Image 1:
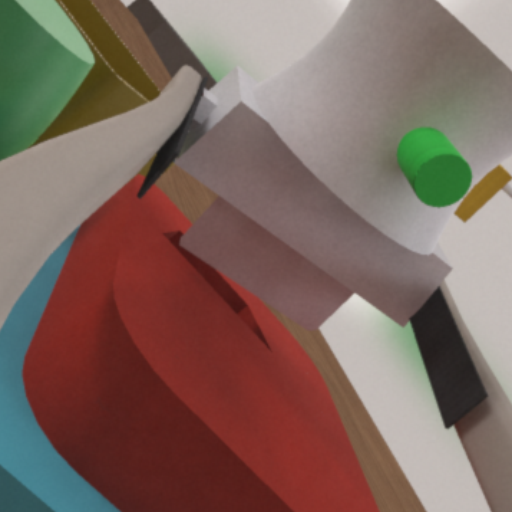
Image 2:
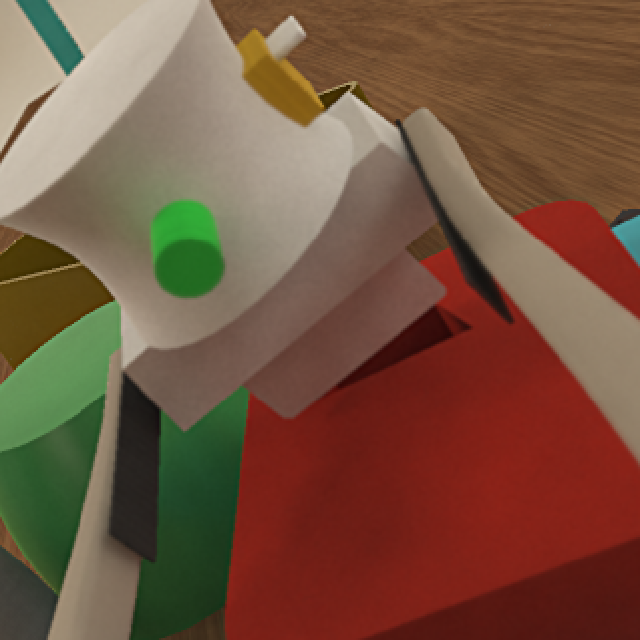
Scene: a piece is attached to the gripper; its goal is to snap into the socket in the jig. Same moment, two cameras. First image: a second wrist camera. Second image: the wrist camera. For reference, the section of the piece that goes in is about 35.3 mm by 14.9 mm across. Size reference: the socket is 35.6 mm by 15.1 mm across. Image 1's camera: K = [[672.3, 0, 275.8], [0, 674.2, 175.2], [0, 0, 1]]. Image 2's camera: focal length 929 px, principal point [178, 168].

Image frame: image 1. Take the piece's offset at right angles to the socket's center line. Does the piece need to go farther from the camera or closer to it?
Farther from the camera, by 5.3 mm.
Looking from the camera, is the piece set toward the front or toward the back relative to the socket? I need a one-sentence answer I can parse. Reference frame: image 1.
It is set toward the front.
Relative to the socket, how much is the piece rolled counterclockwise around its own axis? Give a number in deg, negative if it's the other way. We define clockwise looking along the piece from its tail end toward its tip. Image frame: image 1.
6
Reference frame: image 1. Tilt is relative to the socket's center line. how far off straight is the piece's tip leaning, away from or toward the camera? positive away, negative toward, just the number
+15°
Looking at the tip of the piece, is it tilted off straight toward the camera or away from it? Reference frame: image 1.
Away
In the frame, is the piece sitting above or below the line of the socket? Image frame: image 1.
Below
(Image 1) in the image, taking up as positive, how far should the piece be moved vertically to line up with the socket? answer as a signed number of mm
+1.9 mm
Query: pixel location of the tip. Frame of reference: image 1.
[245, 269]
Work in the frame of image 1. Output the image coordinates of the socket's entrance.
[217, 281]
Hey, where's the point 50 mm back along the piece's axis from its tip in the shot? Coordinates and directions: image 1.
[416, 93]
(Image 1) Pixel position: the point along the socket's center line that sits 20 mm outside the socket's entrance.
[288, 222]
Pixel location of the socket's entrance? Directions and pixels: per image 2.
[375, 348]
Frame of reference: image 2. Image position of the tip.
[357, 333]
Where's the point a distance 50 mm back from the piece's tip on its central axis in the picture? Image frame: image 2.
[150, 151]
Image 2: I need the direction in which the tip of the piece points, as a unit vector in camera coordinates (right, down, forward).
[0.71, 0.62, 0.34]
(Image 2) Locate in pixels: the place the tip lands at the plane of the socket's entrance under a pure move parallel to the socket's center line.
[377, 365]
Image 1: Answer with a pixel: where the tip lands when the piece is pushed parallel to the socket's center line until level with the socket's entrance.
[218, 291]
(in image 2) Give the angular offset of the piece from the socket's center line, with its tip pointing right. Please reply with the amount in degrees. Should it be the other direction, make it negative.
13
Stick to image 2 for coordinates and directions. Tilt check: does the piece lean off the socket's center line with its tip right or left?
Right
